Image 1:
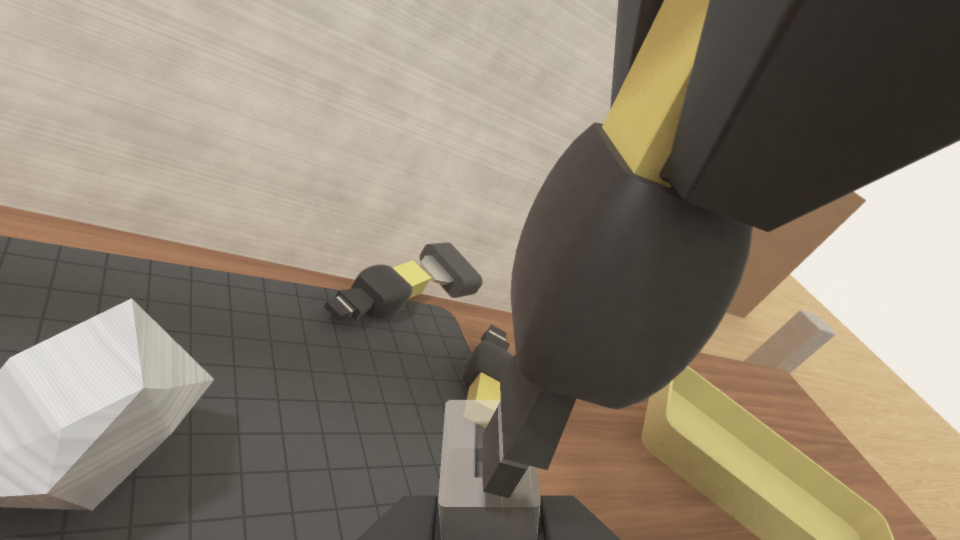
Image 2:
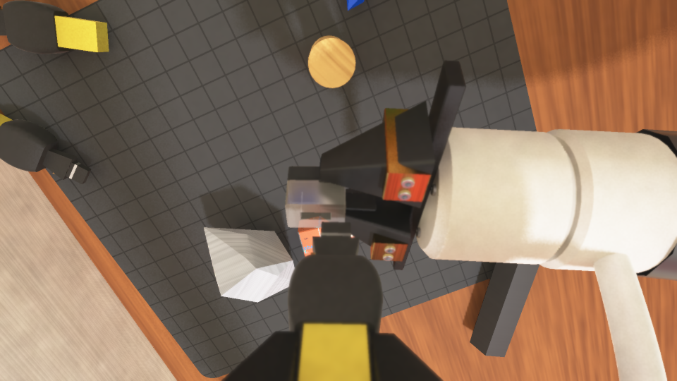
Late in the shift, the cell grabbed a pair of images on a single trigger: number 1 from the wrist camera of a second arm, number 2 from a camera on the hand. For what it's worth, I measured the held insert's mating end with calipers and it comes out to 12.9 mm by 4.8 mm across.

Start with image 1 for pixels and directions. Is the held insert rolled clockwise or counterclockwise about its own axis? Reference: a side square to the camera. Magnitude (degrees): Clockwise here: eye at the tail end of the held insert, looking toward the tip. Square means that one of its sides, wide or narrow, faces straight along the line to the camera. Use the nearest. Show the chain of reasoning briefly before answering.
Across its tip, its midline runs from [482, 463] to [506, 469]
Square to the camera, that would run from [483, 459] to [505, 473]
So it's rolled about 25° counterclockwise
Answer: counterclockwise, 25°

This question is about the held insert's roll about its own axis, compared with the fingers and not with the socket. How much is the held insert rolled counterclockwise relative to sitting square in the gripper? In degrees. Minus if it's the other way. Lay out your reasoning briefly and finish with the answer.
Across its tip, its midline runs from [482, 463] to [506, 469]
Square in the fingers, that would run from [482, 463] to [506, 469]
So it's rolled about 0°
Answer: 0

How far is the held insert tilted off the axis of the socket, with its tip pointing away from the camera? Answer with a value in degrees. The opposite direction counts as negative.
-2

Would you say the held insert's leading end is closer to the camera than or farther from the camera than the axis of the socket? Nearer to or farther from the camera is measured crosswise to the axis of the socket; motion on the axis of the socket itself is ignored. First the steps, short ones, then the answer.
Image 1: tip at [494, 466], socket at [488, 447]
Image 2: tip at [335, 226], socket at [315, 216]
Let g be the gap along the axis, d the offset away from image 1's camera, and s the offset to the right in image 1
s ≈ 1.1 mm
In image 1 it looks -3.1 mm out along the axis: 0.65 g + 0.76 d - 0.01 s = -3.1
In image 2 it looks 9.1 mm across the axis (right is positive): -1.0 d - 0.01 s = 9.1
Solving: g = 5.9 mm, d = -9.1 mm
Answer: closer

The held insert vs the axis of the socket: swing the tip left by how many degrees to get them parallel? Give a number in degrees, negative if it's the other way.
-21

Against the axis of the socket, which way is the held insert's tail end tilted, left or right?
right

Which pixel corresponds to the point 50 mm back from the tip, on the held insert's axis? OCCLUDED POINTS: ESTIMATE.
[626, 234]

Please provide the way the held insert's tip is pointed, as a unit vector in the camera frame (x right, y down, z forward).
[-0.36, 0.81, 0.47]

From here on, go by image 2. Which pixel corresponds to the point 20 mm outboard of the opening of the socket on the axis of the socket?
[314, 255]

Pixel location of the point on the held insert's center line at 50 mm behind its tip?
[334, 313]

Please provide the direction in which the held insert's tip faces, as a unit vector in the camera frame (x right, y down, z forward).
[0.00, -0.52, 0.86]

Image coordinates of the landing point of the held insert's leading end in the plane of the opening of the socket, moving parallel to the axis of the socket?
[335, 215]

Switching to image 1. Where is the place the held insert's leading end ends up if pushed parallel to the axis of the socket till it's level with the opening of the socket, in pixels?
[493, 486]
